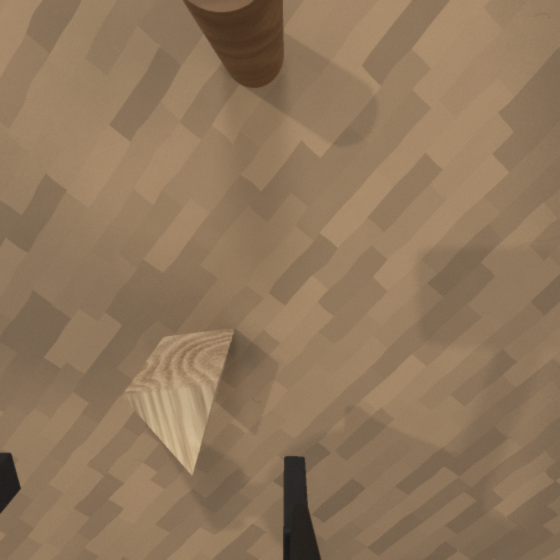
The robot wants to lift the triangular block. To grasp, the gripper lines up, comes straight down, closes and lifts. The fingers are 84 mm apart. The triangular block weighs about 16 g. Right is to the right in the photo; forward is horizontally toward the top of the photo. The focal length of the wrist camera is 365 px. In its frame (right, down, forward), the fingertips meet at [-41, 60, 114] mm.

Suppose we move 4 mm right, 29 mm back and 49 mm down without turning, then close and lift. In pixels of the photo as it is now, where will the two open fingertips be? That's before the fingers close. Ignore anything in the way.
[114, 436] and [293, 438]

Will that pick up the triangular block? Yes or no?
No

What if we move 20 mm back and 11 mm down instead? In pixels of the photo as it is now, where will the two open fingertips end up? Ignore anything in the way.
[51, 490] and [283, 494]

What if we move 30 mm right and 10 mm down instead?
[126, 447] and [373, 450]

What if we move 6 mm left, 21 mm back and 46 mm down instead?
[85, 426] and [270, 428]

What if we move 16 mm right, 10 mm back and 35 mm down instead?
[120, 421] and [324, 424]
